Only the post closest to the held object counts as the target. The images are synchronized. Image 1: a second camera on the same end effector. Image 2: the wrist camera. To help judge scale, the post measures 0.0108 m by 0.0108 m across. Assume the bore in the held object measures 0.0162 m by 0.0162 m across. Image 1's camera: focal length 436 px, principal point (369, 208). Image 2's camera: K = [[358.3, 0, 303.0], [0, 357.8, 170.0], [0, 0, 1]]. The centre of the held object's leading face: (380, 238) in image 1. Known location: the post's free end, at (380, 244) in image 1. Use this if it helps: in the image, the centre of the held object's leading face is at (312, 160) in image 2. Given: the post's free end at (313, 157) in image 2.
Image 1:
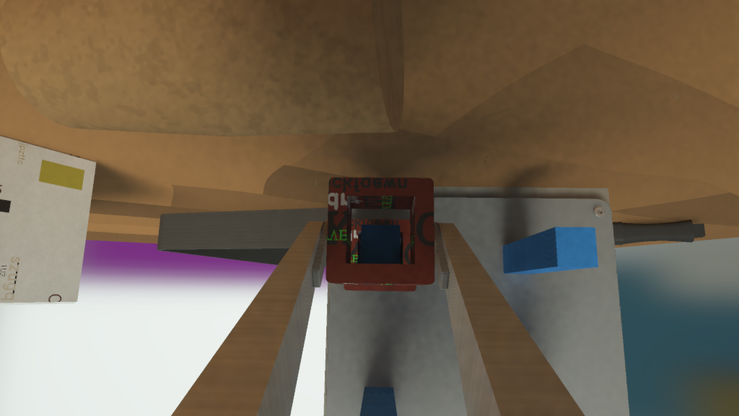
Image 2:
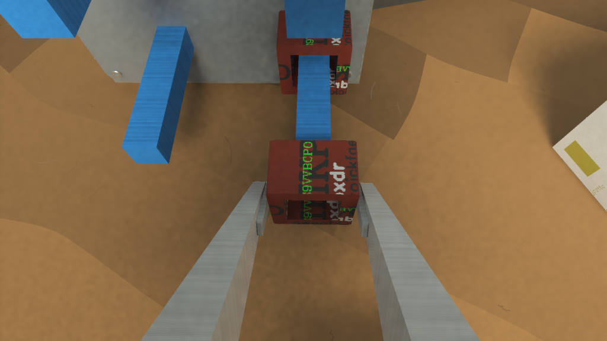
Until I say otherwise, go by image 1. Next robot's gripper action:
It's lined up and straight, so push it straight on.
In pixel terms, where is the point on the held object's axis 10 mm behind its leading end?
(380, 233)
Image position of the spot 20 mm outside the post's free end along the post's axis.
(380, 235)
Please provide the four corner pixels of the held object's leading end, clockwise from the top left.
(336, 192), (426, 193), (427, 285), (333, 284)
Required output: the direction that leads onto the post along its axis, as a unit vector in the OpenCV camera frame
[0.02, 0.18, 0.98]
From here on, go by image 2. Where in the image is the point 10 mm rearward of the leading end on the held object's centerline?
(312, 189)
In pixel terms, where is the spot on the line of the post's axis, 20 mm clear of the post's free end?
(312, 217)
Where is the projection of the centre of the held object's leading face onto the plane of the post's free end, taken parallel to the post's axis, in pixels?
(312, 160)
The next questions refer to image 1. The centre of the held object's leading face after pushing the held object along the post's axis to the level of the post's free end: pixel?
(380, 238)
